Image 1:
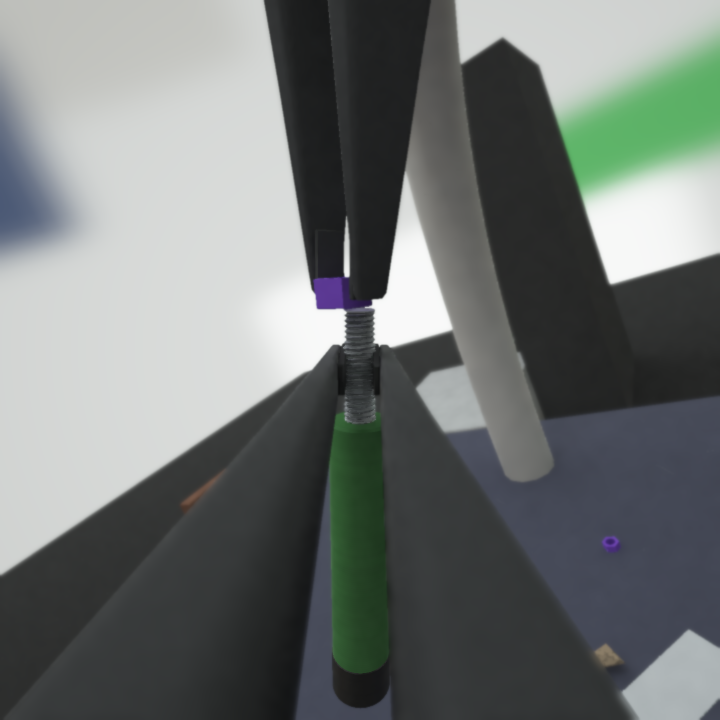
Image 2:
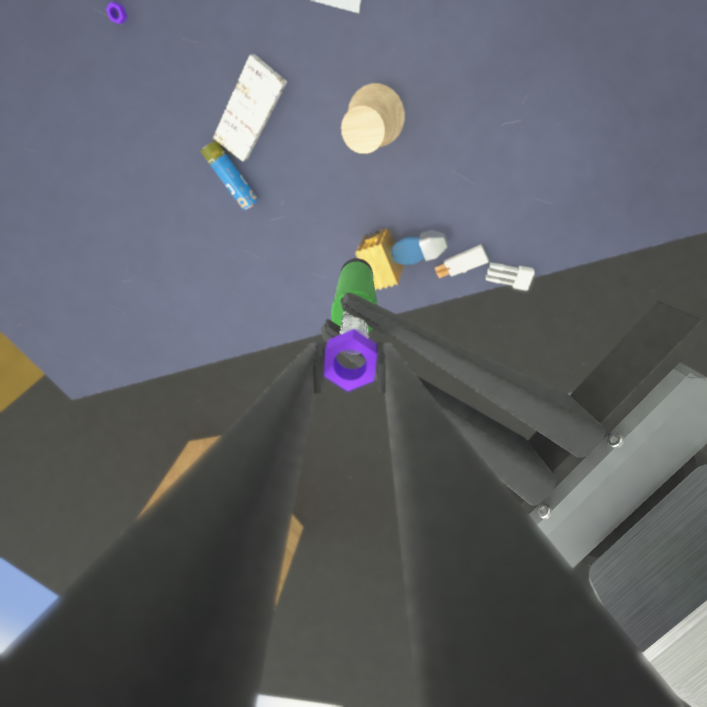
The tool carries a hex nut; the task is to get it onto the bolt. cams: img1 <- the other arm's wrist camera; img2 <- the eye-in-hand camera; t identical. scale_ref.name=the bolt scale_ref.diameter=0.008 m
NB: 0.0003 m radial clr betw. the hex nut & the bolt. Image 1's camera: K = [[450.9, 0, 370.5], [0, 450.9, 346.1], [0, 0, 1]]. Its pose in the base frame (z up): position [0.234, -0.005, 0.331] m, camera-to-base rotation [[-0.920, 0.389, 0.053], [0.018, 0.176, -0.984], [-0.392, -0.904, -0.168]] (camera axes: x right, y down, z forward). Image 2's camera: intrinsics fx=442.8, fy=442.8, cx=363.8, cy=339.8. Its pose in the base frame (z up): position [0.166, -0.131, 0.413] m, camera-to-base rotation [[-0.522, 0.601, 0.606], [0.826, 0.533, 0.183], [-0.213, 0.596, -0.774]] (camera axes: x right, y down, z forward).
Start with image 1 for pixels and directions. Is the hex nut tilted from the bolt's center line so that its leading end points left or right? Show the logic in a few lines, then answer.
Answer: Leading end at (345, 306)
10 mm back along its center line: (342, 263)
If it were straight, that would be at (345, 263)
The difference has a component of 2.8 px left
At about 4.38 px/mm, that's 2.8 / 4.38 = 0.6 mm
Its back end leans asin(0.6 / 10) = 3° that way, so its leading end points right
Answer: right
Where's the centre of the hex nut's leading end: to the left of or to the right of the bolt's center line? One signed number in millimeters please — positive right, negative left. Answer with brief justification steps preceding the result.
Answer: Leading end at (345, 306), bolt at (359, 308)
Gap along the axis ≈ 0.5 mm
Pushed straight on, it lands at (345, 309)
Its miss has a component of 14.1 px left
Scale that way ≈ 4.27 px/mm
Offset = 14.1 / 4.27 = 3.3 mm
Answer: -3.3
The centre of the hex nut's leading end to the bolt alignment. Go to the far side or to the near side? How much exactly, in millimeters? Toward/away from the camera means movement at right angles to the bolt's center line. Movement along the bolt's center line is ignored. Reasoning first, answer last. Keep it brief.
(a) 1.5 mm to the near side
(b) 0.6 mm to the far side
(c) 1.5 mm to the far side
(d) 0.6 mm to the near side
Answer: Image 1: leading end at (345, 306), bolt at (359, 308)
Image 2: leading end at (351, 354), bolt at (353, 341)
Let g be the gap along the axis, d the offset away from image 1's camera, and s the offset to the right in image 1
s ≈ -3.3 mm
In image 1 it looks 0.4 mm out along the axis: 1.0 g + 0.09 d = 0.4
In image 2 it looks -0.4 mm across the axis (right is positive): -0.86 d + 0.5 s = -0.4
Solving: g = 0.5 mm, d = -1.5 mm
Answer: c
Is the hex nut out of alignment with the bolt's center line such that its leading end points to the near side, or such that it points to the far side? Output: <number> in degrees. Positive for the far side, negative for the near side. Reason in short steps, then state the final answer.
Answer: If it were straight, the hex nut would be seen about 85° from end-on
It's seen about 85° from end-on
Its back end leans 85 - 85 = 0°
Answer: 0
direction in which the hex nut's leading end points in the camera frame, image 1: [0.06, 0.98, 0.17]
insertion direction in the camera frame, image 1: [0.00, 0.98, 0.18]
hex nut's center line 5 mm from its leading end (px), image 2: (350, 362)
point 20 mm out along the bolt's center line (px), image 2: (352, 369)
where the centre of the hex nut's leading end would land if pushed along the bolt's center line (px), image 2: (351, 353)
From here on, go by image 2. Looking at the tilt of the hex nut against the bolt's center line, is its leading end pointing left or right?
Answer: right
